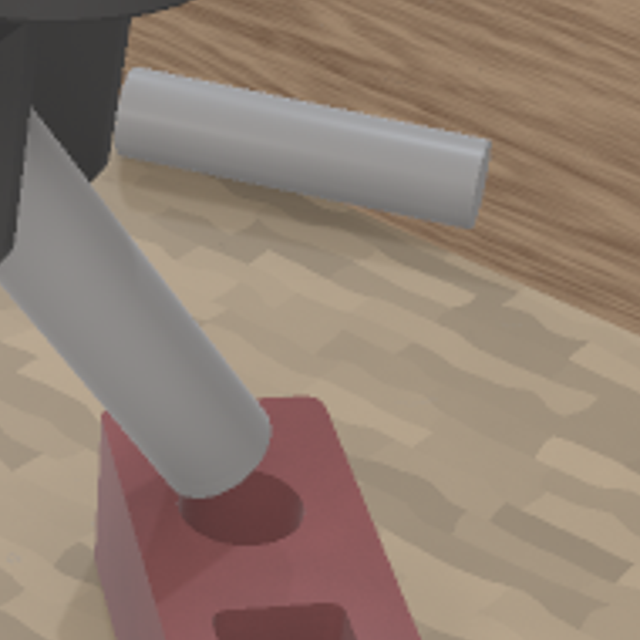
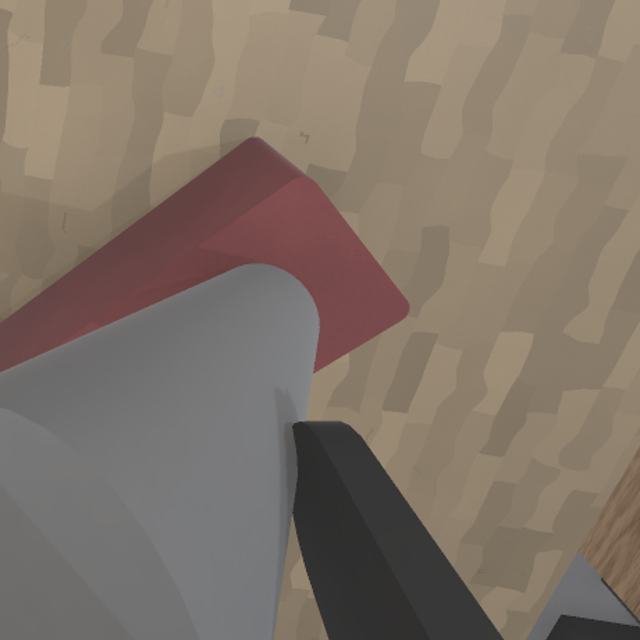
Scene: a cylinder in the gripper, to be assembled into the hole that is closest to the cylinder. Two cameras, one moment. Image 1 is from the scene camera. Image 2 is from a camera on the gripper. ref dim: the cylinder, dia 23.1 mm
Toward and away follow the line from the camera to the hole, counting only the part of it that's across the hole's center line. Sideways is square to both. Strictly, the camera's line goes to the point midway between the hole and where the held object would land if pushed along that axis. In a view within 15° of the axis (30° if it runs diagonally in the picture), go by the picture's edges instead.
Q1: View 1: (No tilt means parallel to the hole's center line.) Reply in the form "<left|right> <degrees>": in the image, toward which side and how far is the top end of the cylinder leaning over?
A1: left 31.3
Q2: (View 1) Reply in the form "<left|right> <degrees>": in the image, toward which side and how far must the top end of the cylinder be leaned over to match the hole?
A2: right 31.3
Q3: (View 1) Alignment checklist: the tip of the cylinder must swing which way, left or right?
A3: left
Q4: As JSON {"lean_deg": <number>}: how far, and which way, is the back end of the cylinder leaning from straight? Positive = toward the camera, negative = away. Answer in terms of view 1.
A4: {"lean_deg": 15.4}
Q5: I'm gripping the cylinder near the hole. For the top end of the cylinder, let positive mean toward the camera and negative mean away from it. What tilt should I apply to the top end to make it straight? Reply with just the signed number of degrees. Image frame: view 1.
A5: -15.4
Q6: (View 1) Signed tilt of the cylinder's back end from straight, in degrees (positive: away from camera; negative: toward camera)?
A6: -15.4°
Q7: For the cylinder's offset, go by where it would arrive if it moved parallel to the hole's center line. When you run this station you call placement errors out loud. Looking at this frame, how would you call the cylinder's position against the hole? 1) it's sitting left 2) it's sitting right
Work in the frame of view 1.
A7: 1
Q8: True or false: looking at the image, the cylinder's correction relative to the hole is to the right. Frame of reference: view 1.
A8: True
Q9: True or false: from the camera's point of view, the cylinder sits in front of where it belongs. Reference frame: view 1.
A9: False
